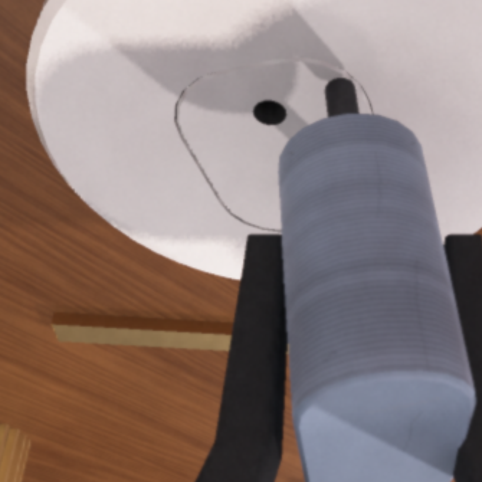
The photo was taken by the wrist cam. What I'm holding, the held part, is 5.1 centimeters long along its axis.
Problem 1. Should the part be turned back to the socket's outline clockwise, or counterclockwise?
counterclockwise
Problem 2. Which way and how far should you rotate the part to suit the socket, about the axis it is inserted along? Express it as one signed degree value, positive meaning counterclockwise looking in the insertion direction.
+13°
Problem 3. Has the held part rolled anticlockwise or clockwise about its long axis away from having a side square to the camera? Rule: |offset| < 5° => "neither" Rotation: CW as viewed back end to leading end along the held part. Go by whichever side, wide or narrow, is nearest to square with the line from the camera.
neither
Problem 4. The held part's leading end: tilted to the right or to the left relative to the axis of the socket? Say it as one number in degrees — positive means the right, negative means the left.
-5
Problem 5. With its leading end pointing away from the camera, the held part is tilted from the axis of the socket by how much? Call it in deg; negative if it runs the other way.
+1
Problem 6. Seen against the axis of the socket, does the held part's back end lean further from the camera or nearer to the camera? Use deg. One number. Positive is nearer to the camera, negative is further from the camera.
+1
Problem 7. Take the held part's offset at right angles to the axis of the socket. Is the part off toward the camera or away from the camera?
toward the camera
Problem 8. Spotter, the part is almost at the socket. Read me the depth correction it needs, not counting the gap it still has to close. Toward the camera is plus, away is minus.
-6 mm
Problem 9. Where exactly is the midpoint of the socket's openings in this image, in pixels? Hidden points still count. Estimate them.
(289, 157)
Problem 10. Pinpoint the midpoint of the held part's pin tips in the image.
(341, 137)
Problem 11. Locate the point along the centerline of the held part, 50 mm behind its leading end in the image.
(382, 448)
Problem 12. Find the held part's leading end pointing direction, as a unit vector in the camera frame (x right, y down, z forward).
[-0.11, -0.83, 0.55]
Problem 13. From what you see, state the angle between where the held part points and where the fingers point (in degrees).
11°
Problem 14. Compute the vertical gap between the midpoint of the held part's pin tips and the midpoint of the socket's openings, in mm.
1 mm
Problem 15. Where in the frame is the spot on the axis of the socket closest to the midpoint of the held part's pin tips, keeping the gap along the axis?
(289, 163)
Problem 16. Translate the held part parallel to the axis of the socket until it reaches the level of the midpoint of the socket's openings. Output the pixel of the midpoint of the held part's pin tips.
(341, 130)
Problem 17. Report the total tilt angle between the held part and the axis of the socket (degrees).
5°
